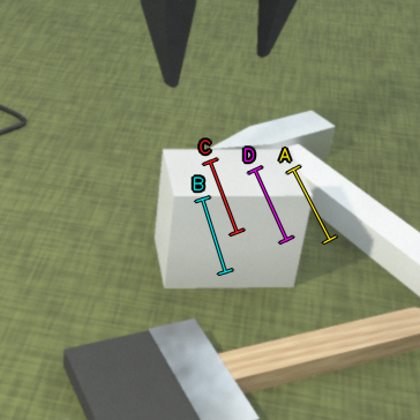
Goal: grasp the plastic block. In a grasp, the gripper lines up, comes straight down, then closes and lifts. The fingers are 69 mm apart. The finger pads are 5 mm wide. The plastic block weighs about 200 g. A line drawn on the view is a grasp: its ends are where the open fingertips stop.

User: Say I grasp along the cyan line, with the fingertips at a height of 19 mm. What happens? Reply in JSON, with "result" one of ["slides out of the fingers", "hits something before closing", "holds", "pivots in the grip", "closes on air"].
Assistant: {"result": "holds"}
